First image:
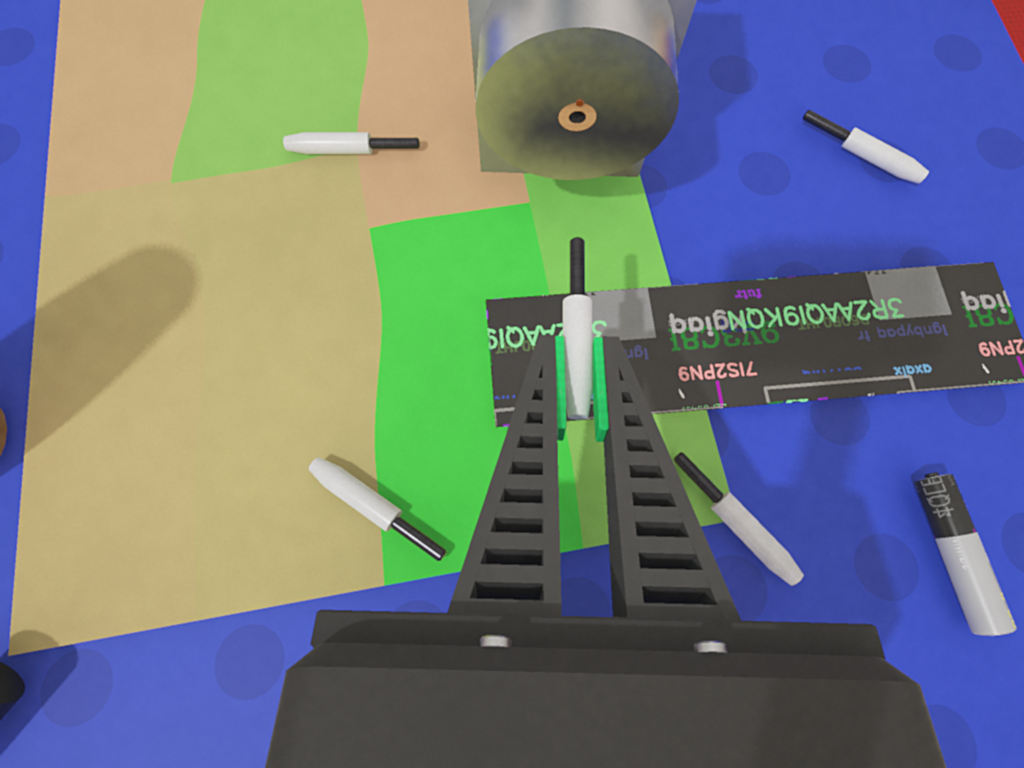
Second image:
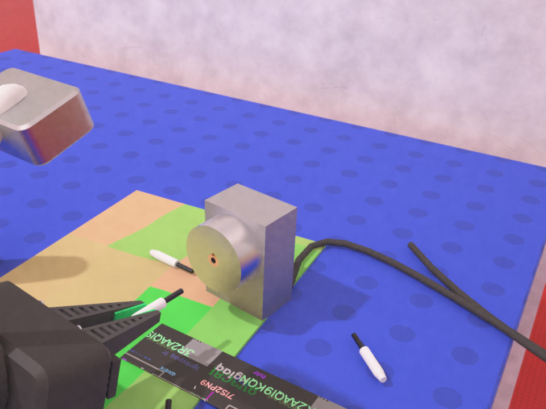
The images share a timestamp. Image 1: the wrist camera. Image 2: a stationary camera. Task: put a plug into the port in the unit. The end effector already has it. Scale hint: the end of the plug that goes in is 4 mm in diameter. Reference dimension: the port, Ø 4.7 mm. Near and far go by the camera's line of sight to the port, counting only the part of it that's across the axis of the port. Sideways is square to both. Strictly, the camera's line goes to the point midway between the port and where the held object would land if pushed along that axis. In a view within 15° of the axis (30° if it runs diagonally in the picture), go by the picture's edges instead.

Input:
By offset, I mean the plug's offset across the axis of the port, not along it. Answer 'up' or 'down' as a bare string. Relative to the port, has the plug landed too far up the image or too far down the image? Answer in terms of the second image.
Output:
down
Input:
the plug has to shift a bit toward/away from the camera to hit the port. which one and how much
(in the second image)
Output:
toward, 5 mm
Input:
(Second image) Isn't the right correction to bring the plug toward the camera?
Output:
Yes
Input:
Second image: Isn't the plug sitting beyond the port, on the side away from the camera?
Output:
Yes
